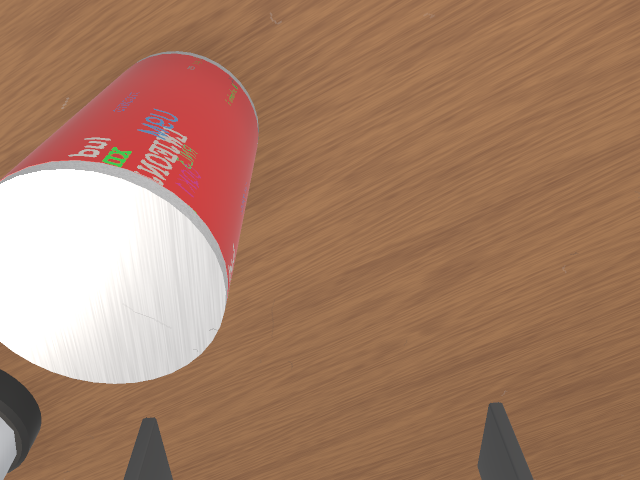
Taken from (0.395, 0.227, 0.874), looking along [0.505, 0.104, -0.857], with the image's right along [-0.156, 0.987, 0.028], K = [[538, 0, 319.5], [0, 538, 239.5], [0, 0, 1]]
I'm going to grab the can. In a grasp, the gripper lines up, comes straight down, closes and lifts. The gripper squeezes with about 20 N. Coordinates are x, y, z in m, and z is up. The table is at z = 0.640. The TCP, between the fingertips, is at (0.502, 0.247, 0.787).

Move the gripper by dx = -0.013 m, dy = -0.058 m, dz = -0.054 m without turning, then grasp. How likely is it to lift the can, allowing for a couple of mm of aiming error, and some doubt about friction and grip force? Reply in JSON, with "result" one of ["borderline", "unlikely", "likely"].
{"result": "likely"}

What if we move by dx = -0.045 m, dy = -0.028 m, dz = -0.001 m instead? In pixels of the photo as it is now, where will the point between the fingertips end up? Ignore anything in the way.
(222, 275)
